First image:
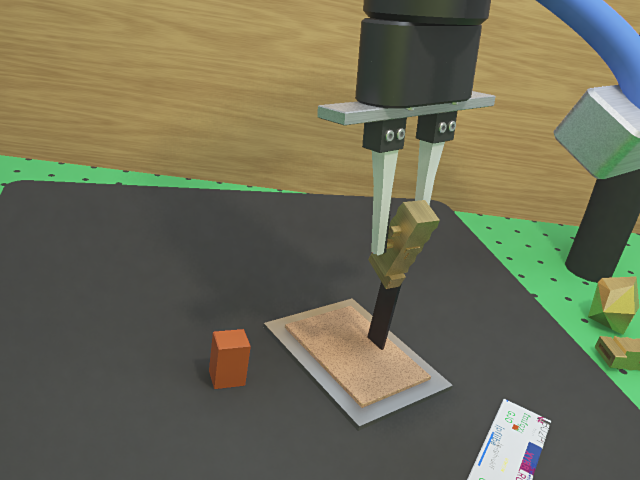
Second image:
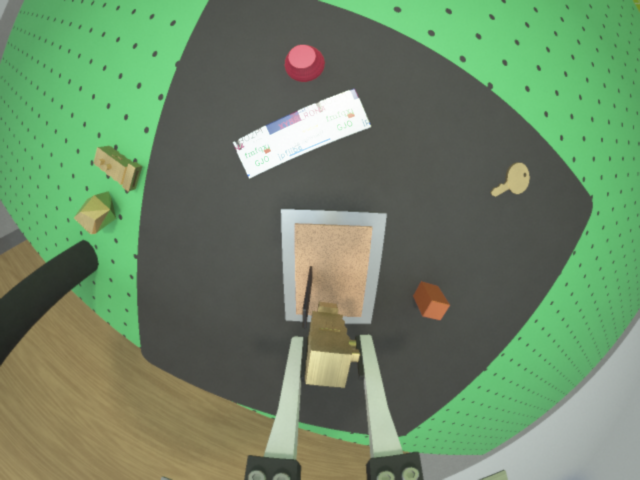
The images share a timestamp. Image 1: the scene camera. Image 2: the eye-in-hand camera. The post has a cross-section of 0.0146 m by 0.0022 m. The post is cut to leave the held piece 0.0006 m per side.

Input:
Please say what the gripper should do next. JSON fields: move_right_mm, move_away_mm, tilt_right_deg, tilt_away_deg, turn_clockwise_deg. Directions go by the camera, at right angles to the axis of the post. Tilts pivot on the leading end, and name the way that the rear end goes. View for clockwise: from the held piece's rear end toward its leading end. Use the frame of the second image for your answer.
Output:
{"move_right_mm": -12.1, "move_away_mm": 3.7, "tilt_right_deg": -1, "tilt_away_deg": 19, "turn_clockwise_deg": -6}
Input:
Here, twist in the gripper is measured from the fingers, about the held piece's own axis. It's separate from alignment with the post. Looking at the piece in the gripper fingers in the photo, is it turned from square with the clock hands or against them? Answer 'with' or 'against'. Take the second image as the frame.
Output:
with
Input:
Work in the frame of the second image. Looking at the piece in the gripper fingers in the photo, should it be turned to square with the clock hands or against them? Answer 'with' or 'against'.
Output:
against
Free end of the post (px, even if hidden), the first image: [394, 271]
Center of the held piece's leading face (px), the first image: [383, 272]
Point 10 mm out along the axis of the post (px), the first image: [397, 257]
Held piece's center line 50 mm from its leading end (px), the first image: [419, 214]
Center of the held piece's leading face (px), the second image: [325, 321]
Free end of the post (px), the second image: [304, 319]
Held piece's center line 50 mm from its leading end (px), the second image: [328, 366]
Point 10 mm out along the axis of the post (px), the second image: [302, 331]
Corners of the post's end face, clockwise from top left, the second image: [303, 310], [305, 311], [305, 328], [303, 328]
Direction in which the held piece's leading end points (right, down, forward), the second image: [-0.01, -0.05, 1.00]
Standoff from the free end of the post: 3.8 mm
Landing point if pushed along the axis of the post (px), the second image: [325, 317]
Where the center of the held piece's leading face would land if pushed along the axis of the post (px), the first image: [382, 278]
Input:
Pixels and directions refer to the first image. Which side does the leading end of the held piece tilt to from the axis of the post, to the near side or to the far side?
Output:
Far side
